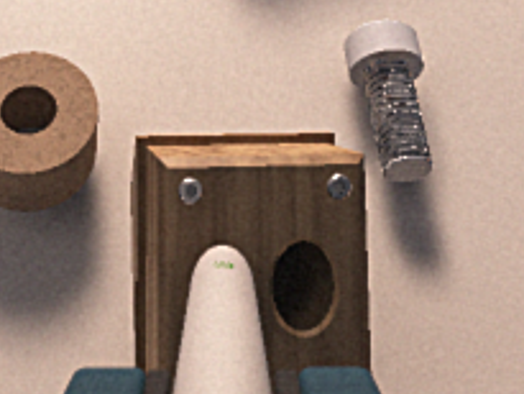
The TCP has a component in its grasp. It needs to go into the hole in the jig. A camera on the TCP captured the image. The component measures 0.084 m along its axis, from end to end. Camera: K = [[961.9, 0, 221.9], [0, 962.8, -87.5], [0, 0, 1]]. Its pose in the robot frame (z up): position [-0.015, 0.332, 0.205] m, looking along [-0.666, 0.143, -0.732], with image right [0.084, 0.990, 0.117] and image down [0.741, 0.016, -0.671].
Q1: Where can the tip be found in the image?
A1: x=222, y=290
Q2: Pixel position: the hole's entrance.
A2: x=304, y=286
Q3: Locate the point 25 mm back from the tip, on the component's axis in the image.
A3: x=222, y=326
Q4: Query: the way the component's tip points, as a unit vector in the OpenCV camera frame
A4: [0.00, 0.18, 0.98]
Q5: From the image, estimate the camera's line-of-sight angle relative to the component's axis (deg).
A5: 11°
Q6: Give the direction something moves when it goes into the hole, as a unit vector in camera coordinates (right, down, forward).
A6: [-0.14, 0.17, 0.98]
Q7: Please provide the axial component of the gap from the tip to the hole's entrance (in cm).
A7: 0.3 cm
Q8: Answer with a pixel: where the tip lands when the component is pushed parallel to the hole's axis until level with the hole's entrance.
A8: x=220, y=287
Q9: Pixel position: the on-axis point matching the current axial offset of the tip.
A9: x=307, y=289
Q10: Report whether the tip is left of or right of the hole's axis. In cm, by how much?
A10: Left, 1.5 cm
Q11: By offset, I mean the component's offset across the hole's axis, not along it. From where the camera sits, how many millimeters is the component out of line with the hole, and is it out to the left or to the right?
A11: 15 mm, to the left
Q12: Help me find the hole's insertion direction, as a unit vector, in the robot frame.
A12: [-0.54, 0.00, -0.84]
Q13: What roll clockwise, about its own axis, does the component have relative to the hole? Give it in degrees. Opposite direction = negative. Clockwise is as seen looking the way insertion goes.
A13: 1
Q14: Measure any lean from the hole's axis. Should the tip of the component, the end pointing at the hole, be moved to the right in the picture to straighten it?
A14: No
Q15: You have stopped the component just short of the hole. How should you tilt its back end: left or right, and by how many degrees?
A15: Right, 8°
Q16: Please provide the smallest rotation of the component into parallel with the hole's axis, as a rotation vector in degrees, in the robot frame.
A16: [-7, 1, 4]
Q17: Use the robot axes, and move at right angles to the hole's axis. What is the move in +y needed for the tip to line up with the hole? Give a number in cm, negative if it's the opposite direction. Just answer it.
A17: 1.5
